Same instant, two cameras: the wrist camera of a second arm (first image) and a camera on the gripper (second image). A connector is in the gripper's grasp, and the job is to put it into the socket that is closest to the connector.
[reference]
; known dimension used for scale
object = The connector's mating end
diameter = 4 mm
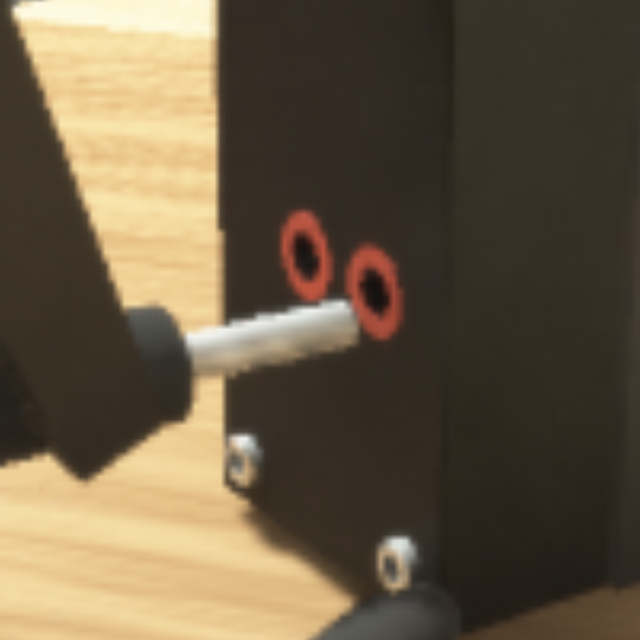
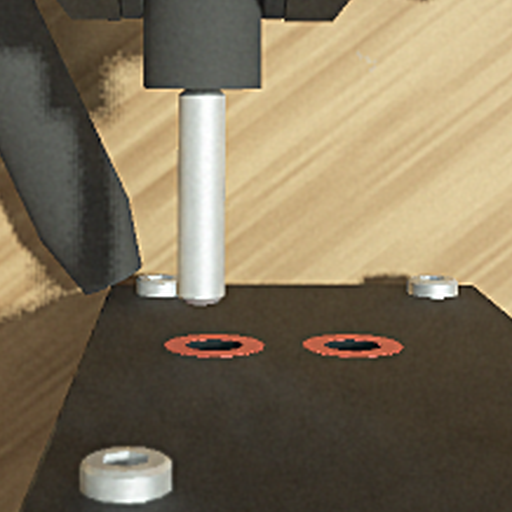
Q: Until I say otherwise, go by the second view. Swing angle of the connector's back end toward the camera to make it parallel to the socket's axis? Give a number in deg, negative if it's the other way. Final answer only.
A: 0
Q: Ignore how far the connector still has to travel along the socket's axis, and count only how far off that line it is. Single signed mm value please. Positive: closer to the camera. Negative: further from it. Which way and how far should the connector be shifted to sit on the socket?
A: 1.8
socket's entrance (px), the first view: [374, 292]
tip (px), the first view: [350, 322]
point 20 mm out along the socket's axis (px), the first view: [171, 336]
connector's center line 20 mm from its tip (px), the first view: [142, 368]
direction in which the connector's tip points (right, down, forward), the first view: [0.80, -0.20, 0.56]
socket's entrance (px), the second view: [214, 345]
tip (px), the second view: [200, 301]
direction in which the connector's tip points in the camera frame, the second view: [-0.01, 1.00, -0.04]
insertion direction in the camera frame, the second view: [-0.01, 1.00, -0.04]
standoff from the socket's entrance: 3.3 mm
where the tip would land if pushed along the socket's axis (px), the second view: [200, 340]
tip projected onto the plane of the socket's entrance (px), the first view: [382, 315]
